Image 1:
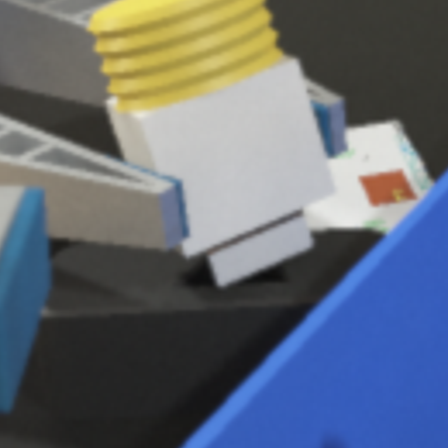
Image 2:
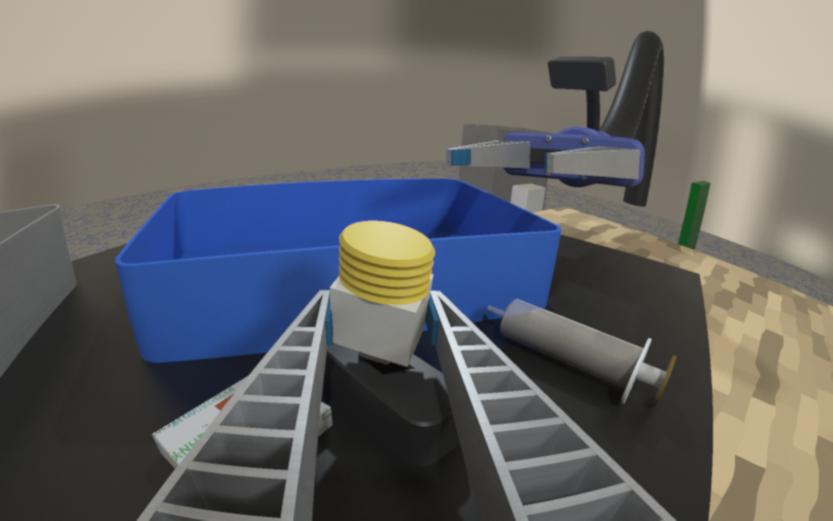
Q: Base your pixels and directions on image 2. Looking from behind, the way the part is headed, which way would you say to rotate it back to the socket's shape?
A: Clockwise.

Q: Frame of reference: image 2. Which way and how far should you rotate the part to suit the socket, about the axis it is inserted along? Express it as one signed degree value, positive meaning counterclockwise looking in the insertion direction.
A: -31°

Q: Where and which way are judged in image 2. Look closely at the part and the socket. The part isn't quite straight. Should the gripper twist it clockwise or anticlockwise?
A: clockwise

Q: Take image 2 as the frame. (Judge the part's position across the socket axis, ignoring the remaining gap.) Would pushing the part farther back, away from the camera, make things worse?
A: Yes

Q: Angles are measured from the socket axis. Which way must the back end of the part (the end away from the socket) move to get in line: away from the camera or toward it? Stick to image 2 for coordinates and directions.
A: Away from the camera

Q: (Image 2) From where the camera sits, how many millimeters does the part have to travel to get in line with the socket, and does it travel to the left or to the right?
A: 2.6 mm, to the right

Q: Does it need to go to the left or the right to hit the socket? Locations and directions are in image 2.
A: right

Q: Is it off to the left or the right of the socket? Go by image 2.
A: left

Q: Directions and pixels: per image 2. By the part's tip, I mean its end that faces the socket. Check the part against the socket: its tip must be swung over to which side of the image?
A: Right

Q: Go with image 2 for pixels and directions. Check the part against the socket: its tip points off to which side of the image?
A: Left

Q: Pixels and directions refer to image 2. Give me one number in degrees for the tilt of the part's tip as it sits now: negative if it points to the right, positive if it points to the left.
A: +2°
